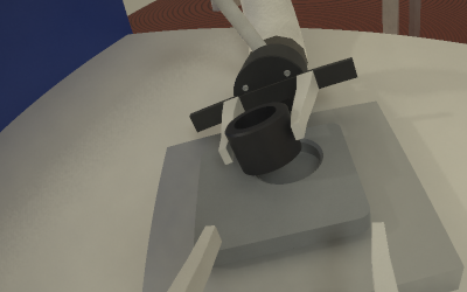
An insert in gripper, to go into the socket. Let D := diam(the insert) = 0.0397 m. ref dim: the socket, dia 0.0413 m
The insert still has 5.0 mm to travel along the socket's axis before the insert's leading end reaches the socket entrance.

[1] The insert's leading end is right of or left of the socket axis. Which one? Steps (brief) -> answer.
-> Lower end at (271, 156), socket at (287, 159)
Gap along the axis ≈ 5.0 mm
Pushed straight in, it lands at (273, 162)
Its miss has a component of 14.4 px left
Scale that way ≈ 1.61 px/mm
Offset = 14.4 / 1.61 = 8.9 mm
Answer: left

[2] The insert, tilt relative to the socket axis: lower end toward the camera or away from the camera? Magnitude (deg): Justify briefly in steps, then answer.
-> If it were straight, the insert would be seen about 54° from end-on
It's seen about 65° from end-on
Its back end leans 65 - 54 = 11° away from the camera, so its lower end points toward the camera
Answer: 11 degrees toward

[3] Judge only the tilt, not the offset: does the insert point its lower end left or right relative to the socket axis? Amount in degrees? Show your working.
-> Lower end at (271, 156)
20 mm back along its center line: (259, 128)
If it were straight, that would be at (264, 129)
The difference has a component of 4.9 px left
At about 1.71 px/mm, that's 4.9 / 1.71 = 2.9 mm
Its back end leans asin(2.9 / 20) = 8° that way, so its lower end points right
Answer: 8 degrees right
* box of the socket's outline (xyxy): [255, 139, 320, 182]
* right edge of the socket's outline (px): (319, 151)
